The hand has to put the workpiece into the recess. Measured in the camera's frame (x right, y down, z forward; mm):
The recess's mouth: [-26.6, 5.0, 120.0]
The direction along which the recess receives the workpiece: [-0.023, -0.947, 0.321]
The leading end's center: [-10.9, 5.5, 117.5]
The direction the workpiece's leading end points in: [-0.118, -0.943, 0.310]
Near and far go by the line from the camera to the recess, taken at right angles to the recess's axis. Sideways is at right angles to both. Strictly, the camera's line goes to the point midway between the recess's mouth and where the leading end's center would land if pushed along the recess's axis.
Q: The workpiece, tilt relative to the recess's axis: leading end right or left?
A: Left

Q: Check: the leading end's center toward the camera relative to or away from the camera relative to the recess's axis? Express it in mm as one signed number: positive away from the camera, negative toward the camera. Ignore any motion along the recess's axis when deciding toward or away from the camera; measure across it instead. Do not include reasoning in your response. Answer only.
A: -4.7

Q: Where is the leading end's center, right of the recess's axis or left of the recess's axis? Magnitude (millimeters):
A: Right, 15.2 mm
